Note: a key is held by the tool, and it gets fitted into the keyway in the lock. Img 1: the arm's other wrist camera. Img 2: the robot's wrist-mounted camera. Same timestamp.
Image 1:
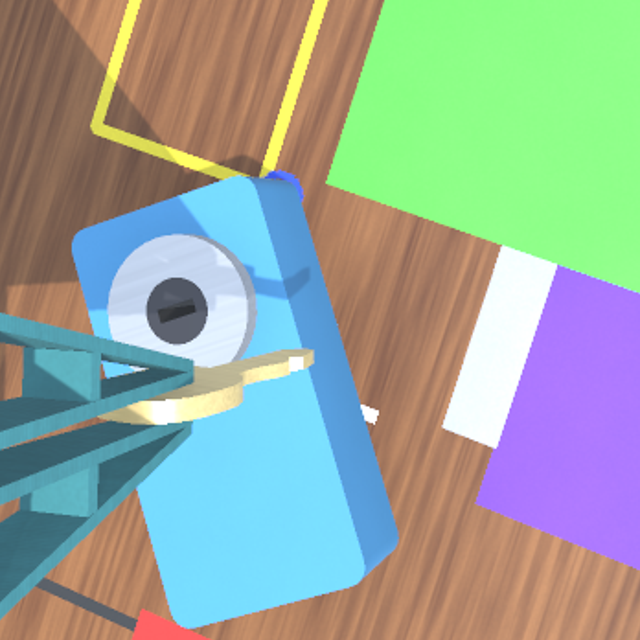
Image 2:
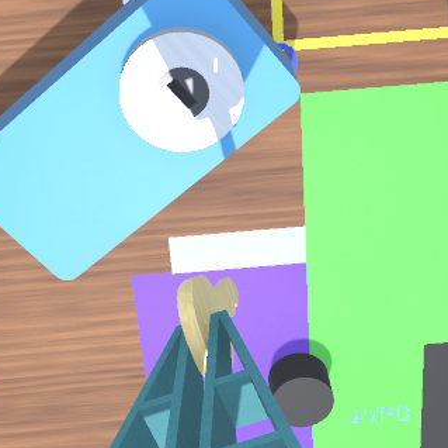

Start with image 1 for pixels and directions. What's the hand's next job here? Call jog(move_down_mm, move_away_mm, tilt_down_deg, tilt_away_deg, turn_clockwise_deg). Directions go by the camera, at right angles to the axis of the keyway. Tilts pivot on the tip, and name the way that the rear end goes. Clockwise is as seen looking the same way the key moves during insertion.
jog(-12.9, 38.0, -1, -22, -19)
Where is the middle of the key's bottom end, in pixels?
[308, 355]
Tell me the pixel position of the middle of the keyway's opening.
[176, 311]
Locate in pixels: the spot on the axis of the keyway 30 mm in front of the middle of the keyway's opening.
[91, 323]
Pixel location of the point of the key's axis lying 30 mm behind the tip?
[166, 393]
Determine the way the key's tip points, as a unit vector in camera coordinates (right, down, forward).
[0.55, -0.07, 0.83]
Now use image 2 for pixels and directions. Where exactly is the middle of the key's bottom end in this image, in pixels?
[232, 289]
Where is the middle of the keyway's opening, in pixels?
[181, 93]
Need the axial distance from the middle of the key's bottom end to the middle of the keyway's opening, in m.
0.0287 m
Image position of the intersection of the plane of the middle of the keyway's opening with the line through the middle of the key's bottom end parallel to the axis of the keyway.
[227, 231]
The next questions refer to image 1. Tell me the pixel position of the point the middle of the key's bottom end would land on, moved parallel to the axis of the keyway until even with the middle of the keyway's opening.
[365, 338]
